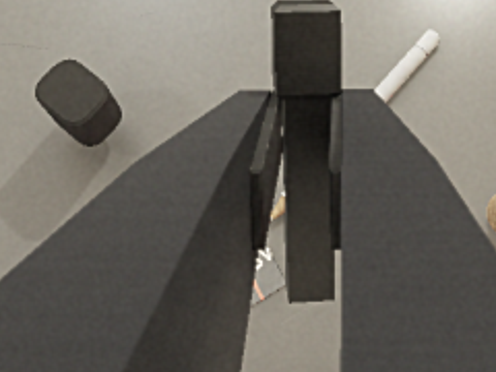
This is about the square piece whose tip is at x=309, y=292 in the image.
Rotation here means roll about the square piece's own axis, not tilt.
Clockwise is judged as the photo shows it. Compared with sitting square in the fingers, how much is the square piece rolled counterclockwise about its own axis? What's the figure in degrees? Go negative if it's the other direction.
8
